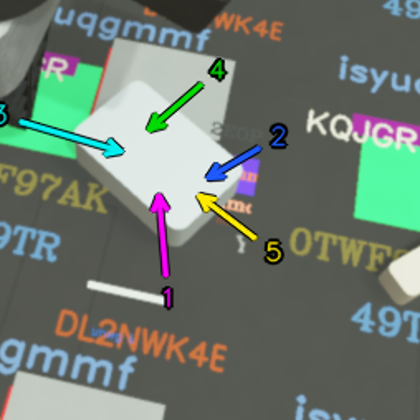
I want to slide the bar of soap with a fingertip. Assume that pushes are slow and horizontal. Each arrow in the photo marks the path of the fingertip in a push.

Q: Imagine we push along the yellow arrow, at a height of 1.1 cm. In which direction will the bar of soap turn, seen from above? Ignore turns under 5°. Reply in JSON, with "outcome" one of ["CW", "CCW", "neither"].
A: {"outcome": "neither"}
